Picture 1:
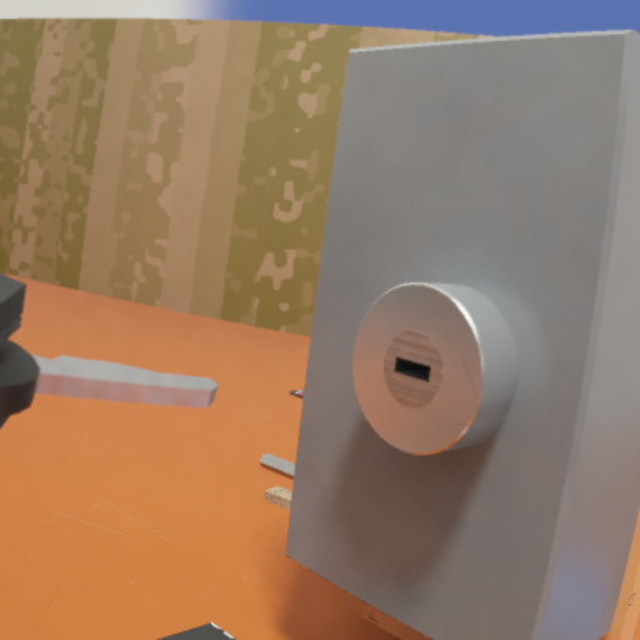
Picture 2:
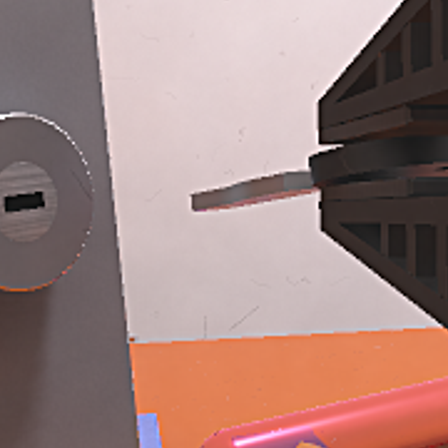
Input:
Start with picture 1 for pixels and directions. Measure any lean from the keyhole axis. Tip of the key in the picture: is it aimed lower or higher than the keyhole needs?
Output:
lower
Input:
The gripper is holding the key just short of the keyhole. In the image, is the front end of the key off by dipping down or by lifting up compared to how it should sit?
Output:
down
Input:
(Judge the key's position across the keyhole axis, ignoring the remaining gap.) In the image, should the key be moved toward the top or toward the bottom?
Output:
Top
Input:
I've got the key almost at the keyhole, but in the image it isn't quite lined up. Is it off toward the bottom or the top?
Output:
bottom
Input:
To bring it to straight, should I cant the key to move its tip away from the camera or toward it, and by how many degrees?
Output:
Tip toward the camera, 2°
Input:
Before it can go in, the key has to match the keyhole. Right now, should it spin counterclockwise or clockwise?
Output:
counterclockwise
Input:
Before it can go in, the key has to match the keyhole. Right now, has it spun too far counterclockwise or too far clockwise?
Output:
clockwise
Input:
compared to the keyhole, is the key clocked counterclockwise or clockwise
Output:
clockwise
